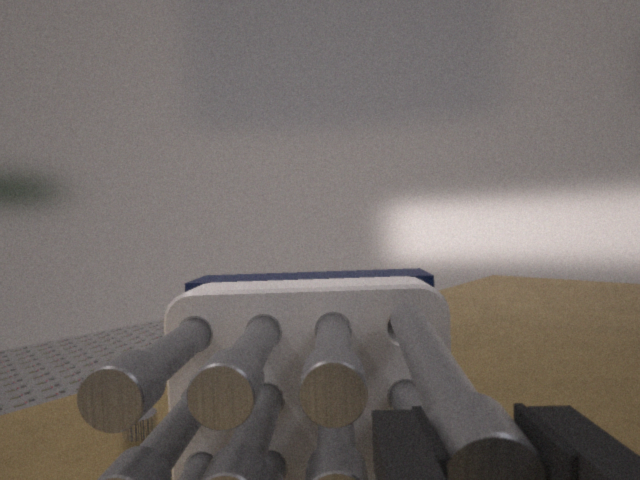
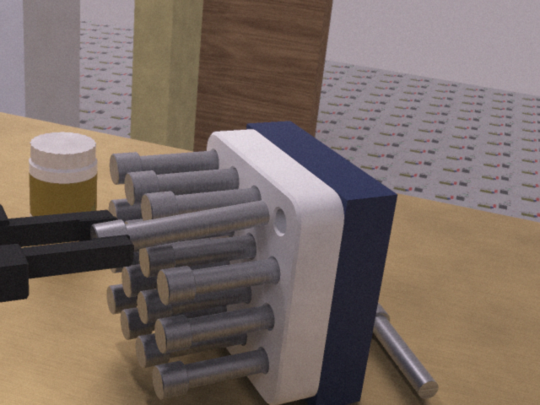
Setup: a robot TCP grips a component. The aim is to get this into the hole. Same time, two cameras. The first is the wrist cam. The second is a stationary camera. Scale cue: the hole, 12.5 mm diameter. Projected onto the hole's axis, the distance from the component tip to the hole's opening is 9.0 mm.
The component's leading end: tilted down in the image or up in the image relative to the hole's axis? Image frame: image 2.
up
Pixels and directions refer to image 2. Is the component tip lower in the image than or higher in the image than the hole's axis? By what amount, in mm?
5.1 mm higher
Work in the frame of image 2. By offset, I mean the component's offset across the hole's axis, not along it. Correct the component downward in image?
Yes
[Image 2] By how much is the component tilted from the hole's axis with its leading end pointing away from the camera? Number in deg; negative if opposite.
-3
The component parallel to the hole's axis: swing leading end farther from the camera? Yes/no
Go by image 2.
yes
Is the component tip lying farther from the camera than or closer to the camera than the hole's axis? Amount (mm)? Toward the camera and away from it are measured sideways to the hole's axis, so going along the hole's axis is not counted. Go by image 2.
2.5 mm closer
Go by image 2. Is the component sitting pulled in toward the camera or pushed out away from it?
Pulled in toward the camera, 2.5 mm.
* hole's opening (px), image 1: [403, 328]
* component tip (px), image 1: [407, 319]
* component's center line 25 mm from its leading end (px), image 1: [420, 345]
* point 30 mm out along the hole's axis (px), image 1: [420, 353]
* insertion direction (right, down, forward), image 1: [0.03, -0.05, 1.00]
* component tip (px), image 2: [264, 212]
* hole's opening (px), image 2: [279, 221]
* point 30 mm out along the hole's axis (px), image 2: [223, 228]
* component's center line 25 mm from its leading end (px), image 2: [215, 221]
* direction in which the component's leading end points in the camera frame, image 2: [0.90, -0.16, 0.40]
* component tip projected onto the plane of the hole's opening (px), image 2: [280, 210]
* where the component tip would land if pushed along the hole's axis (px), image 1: [402, 313]
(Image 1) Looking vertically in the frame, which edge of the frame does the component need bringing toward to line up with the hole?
The bottom edge
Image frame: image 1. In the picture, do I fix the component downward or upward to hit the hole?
Fix it downward in the picture.
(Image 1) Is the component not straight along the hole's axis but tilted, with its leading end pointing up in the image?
yes
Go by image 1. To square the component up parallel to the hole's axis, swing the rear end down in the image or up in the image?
up
